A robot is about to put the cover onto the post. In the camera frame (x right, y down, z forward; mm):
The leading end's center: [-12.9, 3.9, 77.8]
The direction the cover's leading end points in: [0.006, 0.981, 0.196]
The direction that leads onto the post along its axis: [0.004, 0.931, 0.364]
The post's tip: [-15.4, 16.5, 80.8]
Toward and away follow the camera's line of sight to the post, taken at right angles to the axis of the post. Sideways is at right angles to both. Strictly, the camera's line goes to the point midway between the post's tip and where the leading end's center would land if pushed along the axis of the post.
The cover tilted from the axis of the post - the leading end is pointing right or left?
left
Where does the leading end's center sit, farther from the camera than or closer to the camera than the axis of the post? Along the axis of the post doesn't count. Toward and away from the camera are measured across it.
farther
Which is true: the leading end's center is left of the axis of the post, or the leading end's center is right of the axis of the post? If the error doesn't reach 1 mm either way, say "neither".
right
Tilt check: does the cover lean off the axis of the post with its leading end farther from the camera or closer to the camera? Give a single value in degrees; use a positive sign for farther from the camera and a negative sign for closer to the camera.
-10
